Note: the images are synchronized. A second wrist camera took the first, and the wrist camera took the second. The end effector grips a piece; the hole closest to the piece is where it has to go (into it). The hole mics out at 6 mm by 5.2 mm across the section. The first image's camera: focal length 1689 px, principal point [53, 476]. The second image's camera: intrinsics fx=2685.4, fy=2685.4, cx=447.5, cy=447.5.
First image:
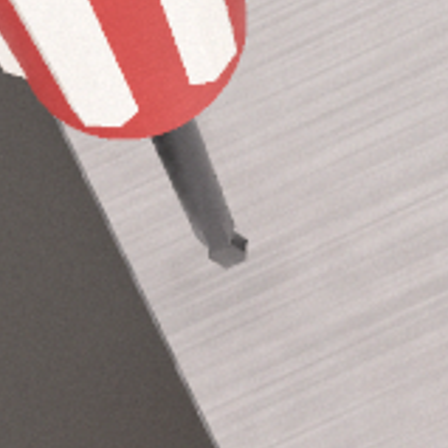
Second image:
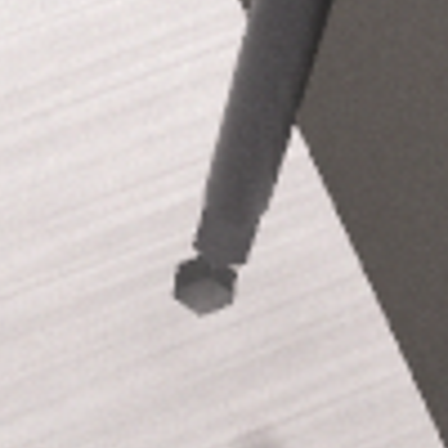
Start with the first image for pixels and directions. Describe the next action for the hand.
Tilt the piece's top 6° right and 3° away from the camera, pivoting on its lower end. Turn it 9° counterclockwise, as seen from its top. Move the piece 2 mm right and 1 mm away from the camera. Then slide it straight in.
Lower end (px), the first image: [216, 232]
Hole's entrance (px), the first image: [227, 248]
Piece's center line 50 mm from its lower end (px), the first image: [161, 101]
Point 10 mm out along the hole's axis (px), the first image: [227, 224]
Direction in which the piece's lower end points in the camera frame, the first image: [0.21, 0.14, 0.97]
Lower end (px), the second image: [223, 243]
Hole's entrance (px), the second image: [205, 284]
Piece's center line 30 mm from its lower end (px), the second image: [269, 81]
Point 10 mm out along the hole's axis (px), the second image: [205, 243]
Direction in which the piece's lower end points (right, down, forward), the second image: [-0.19, 0.32, 0.93]
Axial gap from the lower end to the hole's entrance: 9 mm
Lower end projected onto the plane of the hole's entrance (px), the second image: [222, 278]
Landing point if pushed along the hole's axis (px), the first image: [216, 253]
